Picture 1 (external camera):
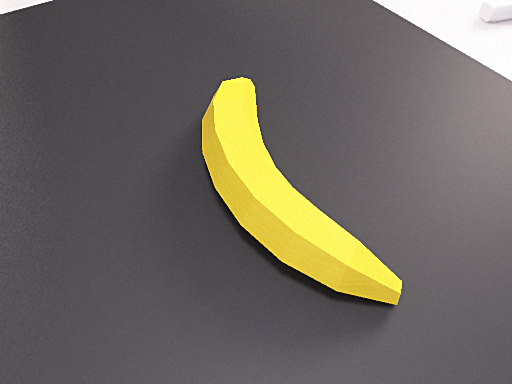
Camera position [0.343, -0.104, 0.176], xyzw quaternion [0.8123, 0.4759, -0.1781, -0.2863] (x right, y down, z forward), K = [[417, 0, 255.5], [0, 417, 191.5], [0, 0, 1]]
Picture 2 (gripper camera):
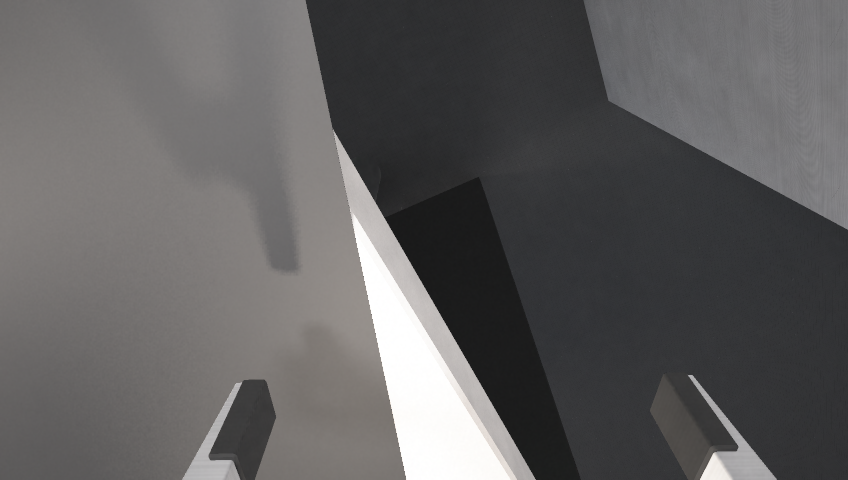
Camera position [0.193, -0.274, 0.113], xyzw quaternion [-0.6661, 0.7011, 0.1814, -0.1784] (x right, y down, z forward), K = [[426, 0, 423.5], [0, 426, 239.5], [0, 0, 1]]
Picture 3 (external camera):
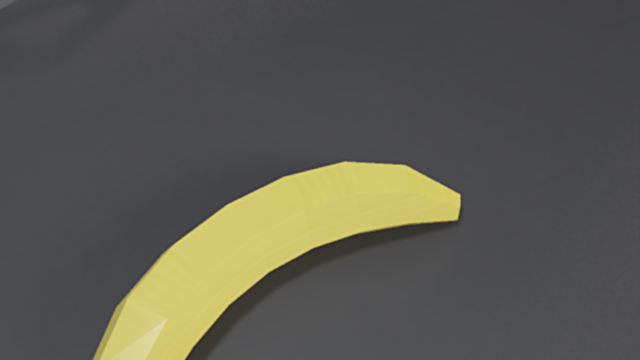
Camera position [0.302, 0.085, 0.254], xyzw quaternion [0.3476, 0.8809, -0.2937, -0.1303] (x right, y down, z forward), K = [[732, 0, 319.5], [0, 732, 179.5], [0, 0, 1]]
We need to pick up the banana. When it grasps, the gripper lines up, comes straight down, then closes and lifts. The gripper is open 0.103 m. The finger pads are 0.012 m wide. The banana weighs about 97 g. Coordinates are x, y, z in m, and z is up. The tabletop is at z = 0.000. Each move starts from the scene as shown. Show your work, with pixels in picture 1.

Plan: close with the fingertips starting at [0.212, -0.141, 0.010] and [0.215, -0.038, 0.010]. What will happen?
Open fingertips: [53, 260] and [254, 181]
Their height above the table: 0.010 m
Way in: a finger hits the banana at [253, 153].
Answer: A finger hits the banana on the way in.

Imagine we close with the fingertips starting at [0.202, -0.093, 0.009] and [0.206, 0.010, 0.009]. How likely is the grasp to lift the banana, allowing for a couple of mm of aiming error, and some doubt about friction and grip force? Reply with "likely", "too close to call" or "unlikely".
Open fingertips: [147, 206] and [319, 140]
Their height above the table: 0.009 m
Way in: clear.
The fingers overlap it by 0.021 m from their tips.
Width at the pads: 0.035 m
Once gripped, the pads press on it about 5° from head-on.
Weight: about 97 g
Center of mass: [260, 173], 0.013 m horizontally from the middle of where it's gripped
The pads can hold that.
Answer: likely

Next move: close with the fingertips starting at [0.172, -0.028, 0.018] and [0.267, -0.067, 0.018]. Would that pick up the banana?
Open fingertips: [233, 115] and [250, 275]
Their height above the table: 0.018 m
Way in: a finger hits the banana at [220, 103].
Answer: No

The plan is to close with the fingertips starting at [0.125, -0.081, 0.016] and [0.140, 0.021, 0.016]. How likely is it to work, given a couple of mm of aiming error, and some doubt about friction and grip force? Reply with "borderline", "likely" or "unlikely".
Open fingertips: [120, 103] and [277, 66]
Their height above the table: 0.016 m
Way in: clear.
The fingers overlap it by 0.002 m from their tips.
They meet a corner or a slope.
That's too steep for friction to hold.
Answer: unlikely
